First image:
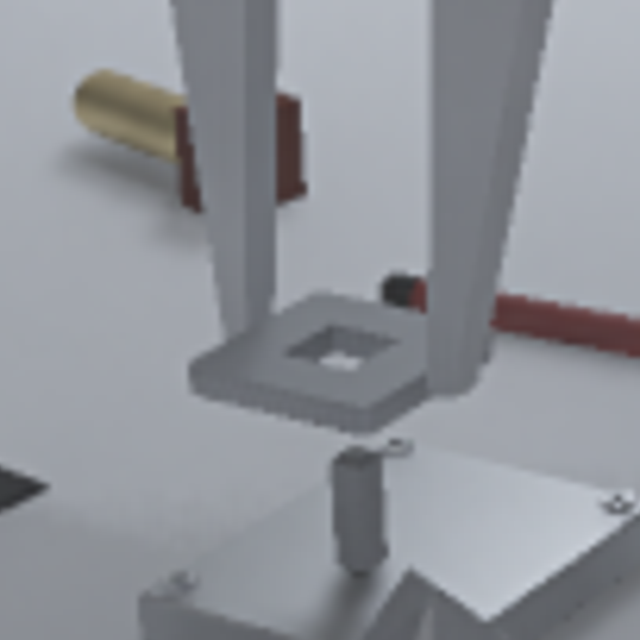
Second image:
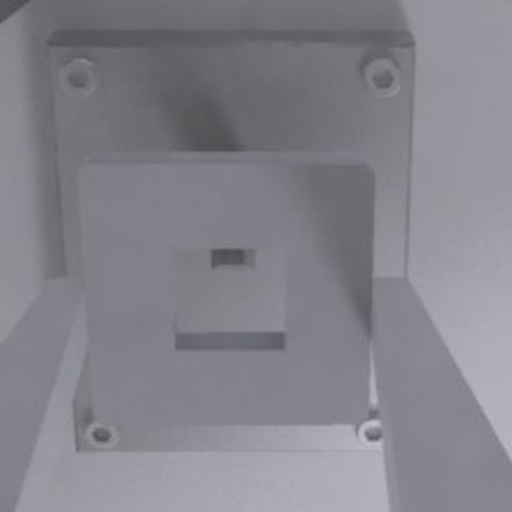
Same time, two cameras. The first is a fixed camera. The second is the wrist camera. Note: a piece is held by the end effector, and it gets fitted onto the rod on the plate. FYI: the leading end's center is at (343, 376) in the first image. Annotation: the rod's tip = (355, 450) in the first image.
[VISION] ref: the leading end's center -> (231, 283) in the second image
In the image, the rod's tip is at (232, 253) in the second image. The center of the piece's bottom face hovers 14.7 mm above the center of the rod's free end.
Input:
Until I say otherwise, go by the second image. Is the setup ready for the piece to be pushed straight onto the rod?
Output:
Yes. It's lined up and straight, so guide it straight on.
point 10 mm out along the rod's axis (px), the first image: (352, 398)
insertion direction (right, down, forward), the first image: [0.06, 0.93, 0.36]
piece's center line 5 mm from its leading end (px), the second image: (229, 298)
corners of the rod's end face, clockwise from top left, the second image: (220, 242), (243, 242), (244, 264), (220, 264)
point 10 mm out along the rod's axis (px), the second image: (228, 279)
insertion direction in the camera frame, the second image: [-0.02, -0.35, 0.94]
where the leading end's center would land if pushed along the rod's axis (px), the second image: (235, 244)
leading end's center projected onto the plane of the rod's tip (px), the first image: (347, 452)
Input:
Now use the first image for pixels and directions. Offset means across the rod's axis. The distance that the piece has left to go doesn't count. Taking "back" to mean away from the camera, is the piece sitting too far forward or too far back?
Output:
too far forward
